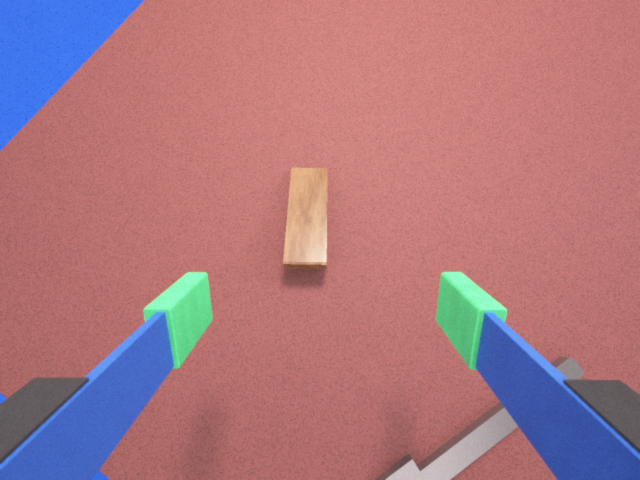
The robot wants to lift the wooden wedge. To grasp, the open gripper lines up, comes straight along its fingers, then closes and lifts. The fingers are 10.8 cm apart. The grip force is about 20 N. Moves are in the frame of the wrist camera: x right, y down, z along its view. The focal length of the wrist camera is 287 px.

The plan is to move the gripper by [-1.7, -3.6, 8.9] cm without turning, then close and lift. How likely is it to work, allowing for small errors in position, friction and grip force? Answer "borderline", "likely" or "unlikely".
borderline

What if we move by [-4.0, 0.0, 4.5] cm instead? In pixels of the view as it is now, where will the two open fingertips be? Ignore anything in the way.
[174, 283] and [344, 283]

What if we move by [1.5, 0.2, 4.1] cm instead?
[259, 286] and [434, 286]

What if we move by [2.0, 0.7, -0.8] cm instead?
[247, 315] and [489, 315]

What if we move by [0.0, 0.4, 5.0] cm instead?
[239, 287] and [406, 288]

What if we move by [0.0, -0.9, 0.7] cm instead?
[216, 275] and [431, 275]

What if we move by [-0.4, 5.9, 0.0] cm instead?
[203, 421] and [430, 422]

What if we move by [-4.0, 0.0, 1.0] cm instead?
[140, 293] and [351, 293]
